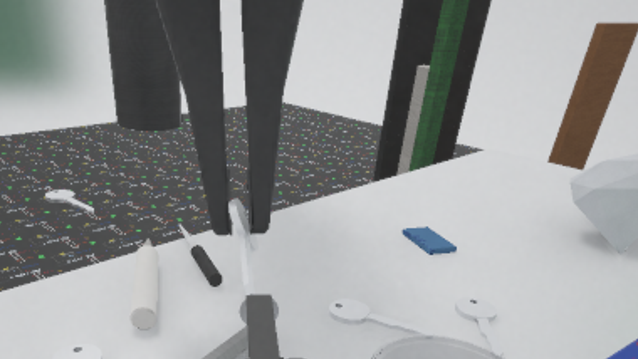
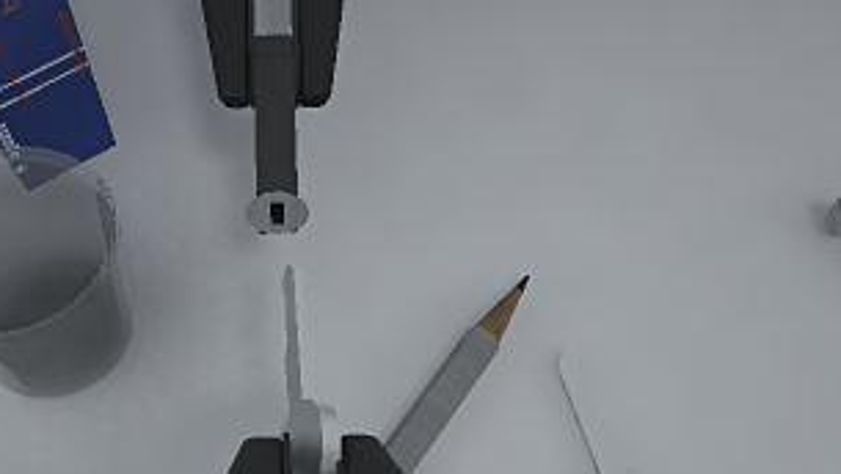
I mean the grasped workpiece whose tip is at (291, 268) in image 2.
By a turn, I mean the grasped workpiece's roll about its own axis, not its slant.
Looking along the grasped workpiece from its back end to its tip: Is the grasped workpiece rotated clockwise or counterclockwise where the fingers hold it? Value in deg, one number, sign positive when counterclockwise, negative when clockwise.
-23
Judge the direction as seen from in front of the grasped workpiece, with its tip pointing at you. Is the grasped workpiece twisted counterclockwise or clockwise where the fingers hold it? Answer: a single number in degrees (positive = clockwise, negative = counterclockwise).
-23
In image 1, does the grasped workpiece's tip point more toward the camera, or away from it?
toward
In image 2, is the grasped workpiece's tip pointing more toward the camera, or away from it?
away
